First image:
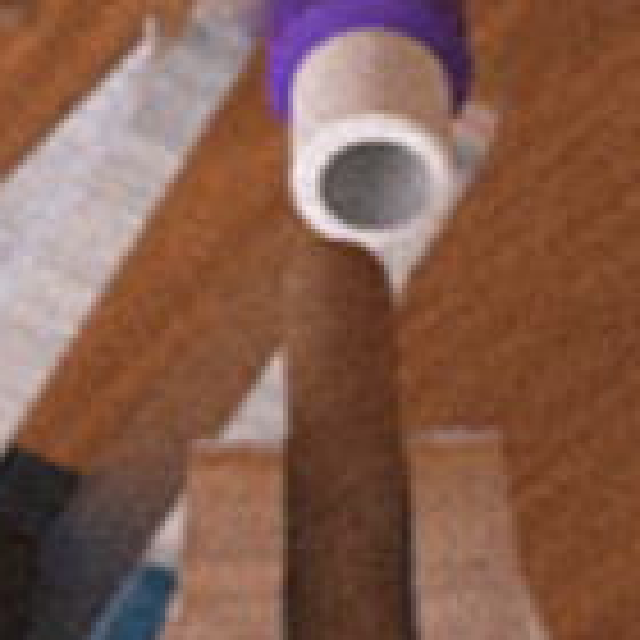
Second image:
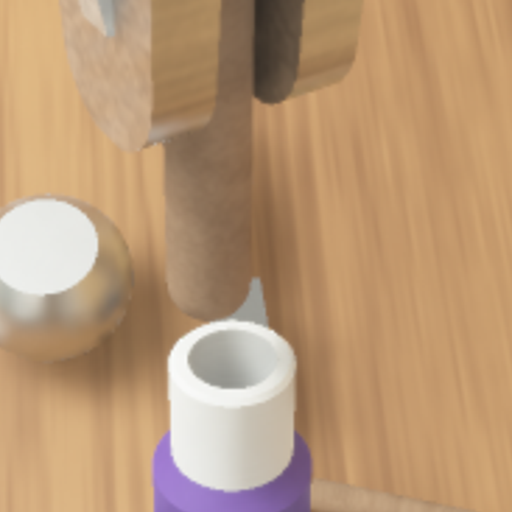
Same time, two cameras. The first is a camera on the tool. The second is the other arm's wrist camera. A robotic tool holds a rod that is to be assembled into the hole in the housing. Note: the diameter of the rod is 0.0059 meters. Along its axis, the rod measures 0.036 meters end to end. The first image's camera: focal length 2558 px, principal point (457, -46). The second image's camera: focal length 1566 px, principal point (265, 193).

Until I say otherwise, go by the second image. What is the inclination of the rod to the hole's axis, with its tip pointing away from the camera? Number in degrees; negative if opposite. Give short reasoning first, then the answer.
Tip at (209, 311)
10 mm back along its center line: (208, 193)
If it were straight, that would be at (208, 195)
The difference has a component of 1.8 px away from the camera
At about 8.8 px/mm, that's 1.8 / 8.8 = 0.2 mm
Its tail end leans asin(0.2 / 10) = 1° that way, so its tip points toward the camera
Answer: -1
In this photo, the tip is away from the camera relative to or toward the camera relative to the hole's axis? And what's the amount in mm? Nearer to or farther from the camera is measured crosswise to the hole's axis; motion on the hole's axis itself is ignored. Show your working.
The second image: tip at (209, 311), hole at (232, 358)
The first image: tip at (337, 259), hole at (375, 185)
Let g be the gap along the axis, d the offset away from the second image's camera, and s the offset to the right in the second image
s ≈ -1.6 mm
In the second image it looks 3.3 mm out along the axis: 0.75 g + 0.67 d + 0.01 s = 3.3
In the first image it looks 3.9 mm out along the axis: 0.61 g - 0.67 d + 0.43 s = 3.9
Solving: g = 5.8 mm, d = -1.6 mm
Answer: Toward, 1.6 mm
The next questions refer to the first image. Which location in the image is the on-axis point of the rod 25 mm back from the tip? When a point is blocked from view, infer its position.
(349, 594)
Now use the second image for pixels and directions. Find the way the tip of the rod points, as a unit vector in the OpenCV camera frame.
[-0.01, 0.82, 0.57]
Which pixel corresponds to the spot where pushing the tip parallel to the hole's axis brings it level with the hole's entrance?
(210, 373)
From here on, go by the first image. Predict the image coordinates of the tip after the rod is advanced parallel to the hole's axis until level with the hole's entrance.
(335, 194)
